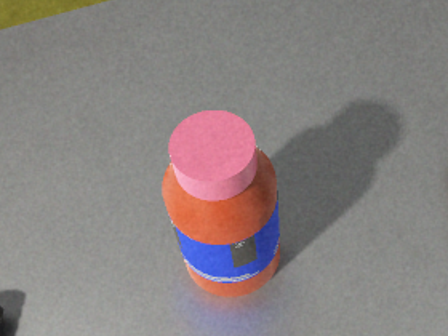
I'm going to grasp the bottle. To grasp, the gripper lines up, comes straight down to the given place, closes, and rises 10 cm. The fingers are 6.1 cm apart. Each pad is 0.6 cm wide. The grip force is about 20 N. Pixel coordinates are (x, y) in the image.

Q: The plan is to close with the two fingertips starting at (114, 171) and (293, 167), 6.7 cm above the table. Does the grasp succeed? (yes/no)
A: yes
